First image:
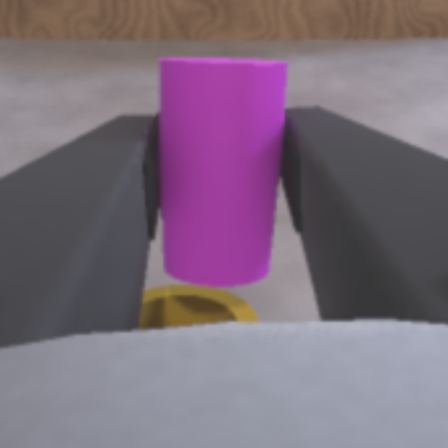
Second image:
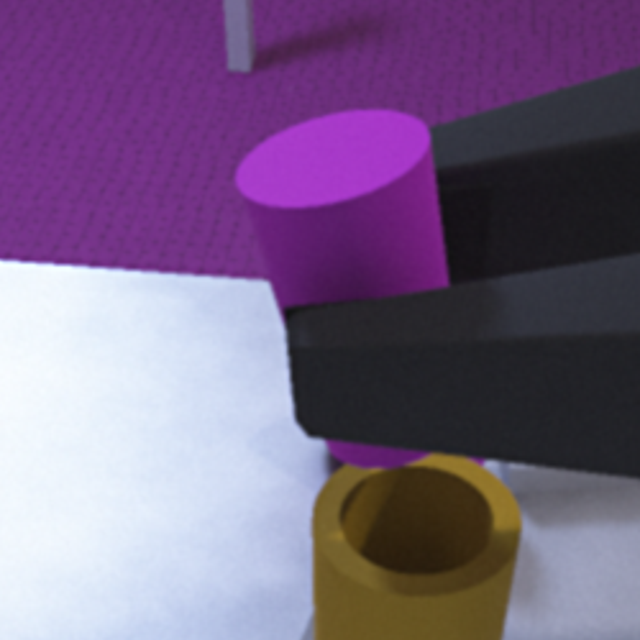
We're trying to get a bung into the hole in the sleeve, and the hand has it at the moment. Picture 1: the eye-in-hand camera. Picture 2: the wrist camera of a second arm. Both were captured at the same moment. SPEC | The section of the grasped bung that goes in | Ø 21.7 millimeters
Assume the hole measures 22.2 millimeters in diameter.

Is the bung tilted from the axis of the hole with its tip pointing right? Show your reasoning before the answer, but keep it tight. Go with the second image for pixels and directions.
Tip at (392, 423)
30 mm back along its center line: (347, 225)
If it were straight, that would be at (402, 228)
The difference has a component of 55.7 px left
At about 8.31 px/mm, that's 55.7 / 8.31 = 6.7 mm
Its back end leans asin(6.7 / 30) = 13° that way, so its tip points right
Answer: yes

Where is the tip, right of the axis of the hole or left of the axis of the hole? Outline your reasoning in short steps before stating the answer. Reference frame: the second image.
Tip at (392, 423), hole at (416, 518)
Gap along the axis ≈ 11.1 mm
Pushed straight in, it lands at (389, 482)
Its miss has a component of 29.7 px left
Scale that way ≈ 6.9 px/mm
Offset = 29.7 / 6.9 = 4.3 mm
Answer: left

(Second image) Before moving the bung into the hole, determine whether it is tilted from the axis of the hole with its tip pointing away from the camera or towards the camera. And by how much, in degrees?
towards, 3°

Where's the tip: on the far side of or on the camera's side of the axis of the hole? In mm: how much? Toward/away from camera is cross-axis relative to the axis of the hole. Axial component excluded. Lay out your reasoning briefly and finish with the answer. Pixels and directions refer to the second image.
The second image: tip at (392, 423), hole at (416, 518)
The first image: tip at (216, 268), hole at (178, 326)
Let g be the gap along the axis, d the offset away from the second image's camera, and s the offset to the right in the second image
s ≈ -4.3 mm
In the second image it looks 12.8 mm out along the axis: 0.71 g + 0.7 d + 0.01 s = 12.8
In the first image it looks 7.9 mm across the axis (right is positive): 0.97 d - 0.26 s = 7.9
Solving: g = 11.2 mm, d = 7.0 mm
Answer: far side, 7.0 mm

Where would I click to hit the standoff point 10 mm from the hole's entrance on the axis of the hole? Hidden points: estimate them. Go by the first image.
(174, 283)

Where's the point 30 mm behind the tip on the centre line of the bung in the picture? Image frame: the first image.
(222, 109)

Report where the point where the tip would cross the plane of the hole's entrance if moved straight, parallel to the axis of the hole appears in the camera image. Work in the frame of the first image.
(219, 316)

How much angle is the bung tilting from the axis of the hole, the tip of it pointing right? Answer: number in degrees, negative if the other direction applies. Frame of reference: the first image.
-5

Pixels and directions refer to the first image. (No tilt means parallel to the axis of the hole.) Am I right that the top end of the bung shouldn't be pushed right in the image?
Yes
